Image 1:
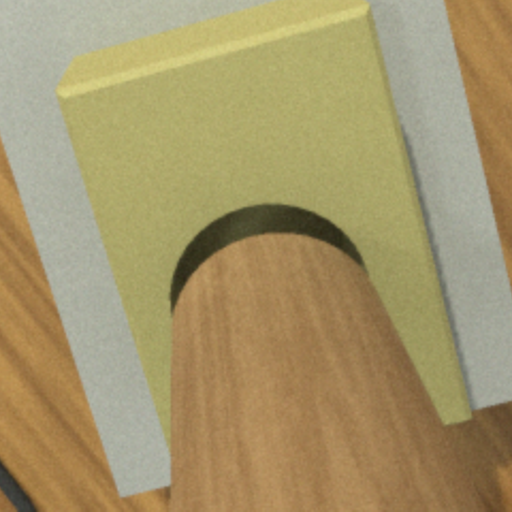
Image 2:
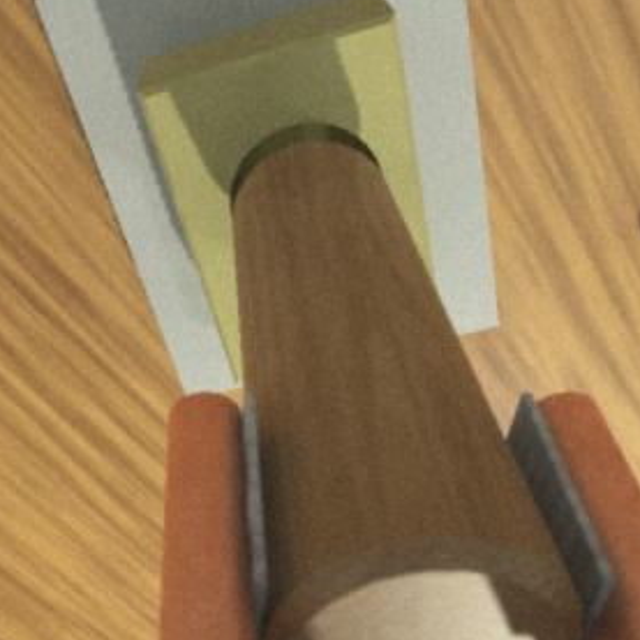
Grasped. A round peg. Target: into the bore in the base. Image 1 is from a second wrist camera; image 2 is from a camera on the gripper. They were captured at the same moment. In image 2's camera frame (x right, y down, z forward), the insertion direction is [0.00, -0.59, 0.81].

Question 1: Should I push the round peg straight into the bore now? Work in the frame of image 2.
Yes. It's lined up and straight, so slide it straight in.

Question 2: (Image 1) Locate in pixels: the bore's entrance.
(270, 298)

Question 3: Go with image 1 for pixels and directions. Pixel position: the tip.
(276, 325)

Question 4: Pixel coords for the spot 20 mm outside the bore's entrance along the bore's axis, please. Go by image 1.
(290, 385)

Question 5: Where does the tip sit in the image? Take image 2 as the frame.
(310, 214)

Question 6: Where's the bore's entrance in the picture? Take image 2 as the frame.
(307, 199)

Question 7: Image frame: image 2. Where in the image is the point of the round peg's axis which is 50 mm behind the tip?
(349, 366)

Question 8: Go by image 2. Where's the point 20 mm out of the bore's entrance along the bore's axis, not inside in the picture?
(318, 245)

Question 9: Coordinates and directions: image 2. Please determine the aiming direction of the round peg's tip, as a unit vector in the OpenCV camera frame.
[0.00, -0.59, 0.81]

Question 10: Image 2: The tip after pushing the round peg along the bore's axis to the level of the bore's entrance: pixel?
(306, 199)

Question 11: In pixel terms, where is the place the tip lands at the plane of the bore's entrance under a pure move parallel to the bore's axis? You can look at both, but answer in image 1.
(270, 298)

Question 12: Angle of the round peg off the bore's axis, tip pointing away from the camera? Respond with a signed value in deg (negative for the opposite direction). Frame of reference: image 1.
0
